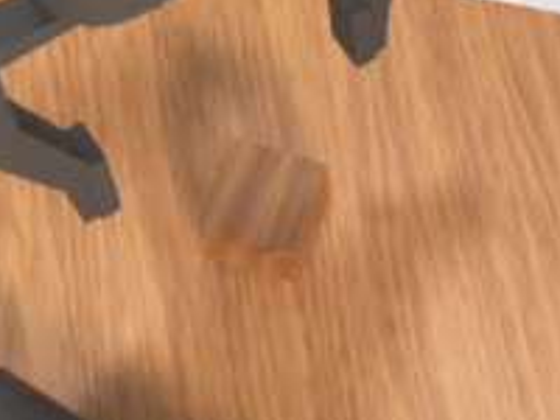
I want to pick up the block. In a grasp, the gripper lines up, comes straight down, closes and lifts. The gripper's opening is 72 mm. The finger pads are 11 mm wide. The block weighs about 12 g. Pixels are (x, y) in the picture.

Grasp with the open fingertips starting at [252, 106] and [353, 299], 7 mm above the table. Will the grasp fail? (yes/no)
yes
